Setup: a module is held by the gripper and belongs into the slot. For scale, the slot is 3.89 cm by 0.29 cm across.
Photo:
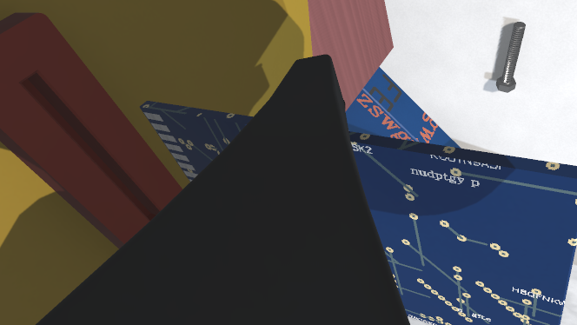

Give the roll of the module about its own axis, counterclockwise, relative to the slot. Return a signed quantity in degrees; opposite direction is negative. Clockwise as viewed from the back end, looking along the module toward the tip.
-3

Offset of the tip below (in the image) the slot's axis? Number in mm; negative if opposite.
0.3

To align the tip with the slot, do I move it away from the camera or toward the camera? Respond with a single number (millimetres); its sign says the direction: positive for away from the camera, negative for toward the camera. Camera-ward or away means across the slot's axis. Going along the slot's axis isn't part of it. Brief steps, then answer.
Tip at [200, 190], slot at [107, 162]
Gap along the axis ≈ 21.8 mm
Pushed straight in, it lands at [125, 169]
Its miss has a component of 19.6 px away from the camera
Scale that way ≈ 4.84 px/mm
Offset = 19.6 / 4.84 = 4.0 mm
Answer: -4.0
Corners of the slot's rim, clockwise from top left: [22, 83], [37, 72], [167, 218], [158, 228]
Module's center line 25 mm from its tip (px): [314, 222]
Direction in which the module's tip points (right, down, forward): [-0.87, -0.18, 0.46]
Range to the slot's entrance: 9.7 cm
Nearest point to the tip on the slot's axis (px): [183, 184]
